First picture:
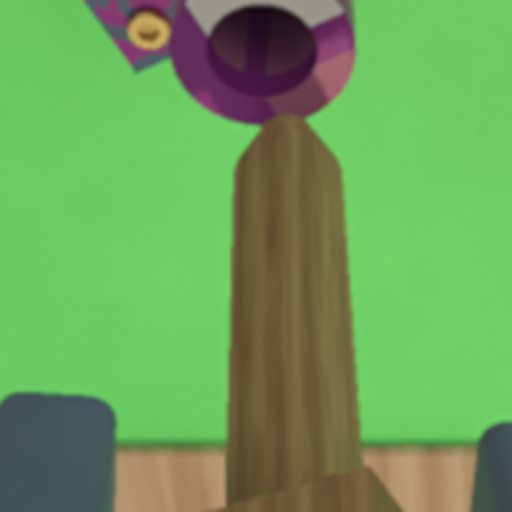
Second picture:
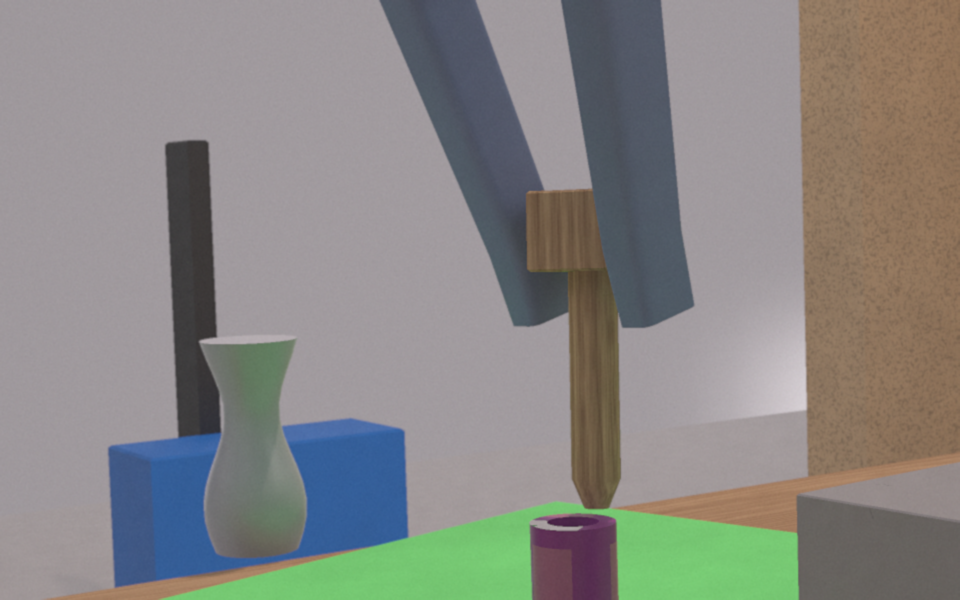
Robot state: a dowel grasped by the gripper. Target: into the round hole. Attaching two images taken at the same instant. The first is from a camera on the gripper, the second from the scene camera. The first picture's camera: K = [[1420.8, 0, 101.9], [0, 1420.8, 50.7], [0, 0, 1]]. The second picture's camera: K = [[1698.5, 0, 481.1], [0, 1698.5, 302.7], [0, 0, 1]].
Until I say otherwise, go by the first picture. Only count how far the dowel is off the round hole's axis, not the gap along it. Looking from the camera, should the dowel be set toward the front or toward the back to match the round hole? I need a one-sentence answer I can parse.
It should be set toward the front.
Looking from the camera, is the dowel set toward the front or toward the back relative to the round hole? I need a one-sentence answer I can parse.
It is set toward the back.
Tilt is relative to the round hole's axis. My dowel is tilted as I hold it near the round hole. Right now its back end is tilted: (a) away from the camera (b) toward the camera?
a
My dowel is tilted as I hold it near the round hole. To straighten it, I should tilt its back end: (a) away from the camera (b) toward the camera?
b
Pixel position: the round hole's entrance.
(261, 51)
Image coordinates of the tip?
(286, 135)
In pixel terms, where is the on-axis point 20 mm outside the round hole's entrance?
(252, 187)
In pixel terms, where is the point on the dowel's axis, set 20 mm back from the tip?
(290, 288)
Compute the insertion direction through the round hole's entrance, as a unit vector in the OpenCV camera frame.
[0.13, -0.55, 0.83]
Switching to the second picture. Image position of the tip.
(596, 507)
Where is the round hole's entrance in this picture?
(573, 521)
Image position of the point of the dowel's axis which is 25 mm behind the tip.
(594, 384)
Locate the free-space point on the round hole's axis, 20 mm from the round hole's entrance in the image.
(570, 421)
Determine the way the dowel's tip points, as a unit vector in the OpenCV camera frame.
[0.02, 1.00, 0.01]
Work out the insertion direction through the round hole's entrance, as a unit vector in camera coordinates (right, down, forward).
[0.03, 1.00, 0.07]
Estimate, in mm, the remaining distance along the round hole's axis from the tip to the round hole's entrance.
1.2 mm
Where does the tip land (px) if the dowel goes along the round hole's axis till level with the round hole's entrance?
(596, 513)
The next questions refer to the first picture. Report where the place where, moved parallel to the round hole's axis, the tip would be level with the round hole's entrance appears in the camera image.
(287, 127)
